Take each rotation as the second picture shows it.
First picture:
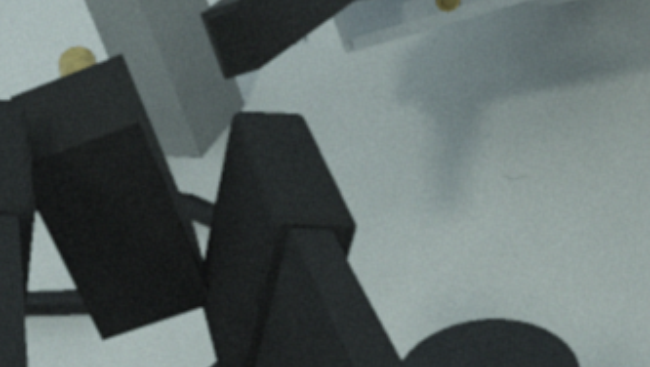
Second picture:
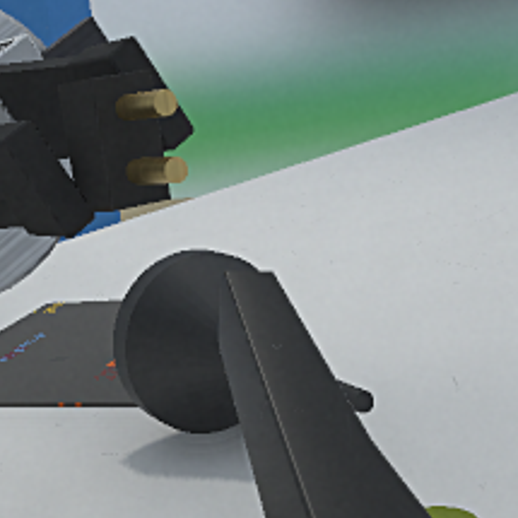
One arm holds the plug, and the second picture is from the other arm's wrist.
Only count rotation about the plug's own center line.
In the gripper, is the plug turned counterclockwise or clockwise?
clockwise
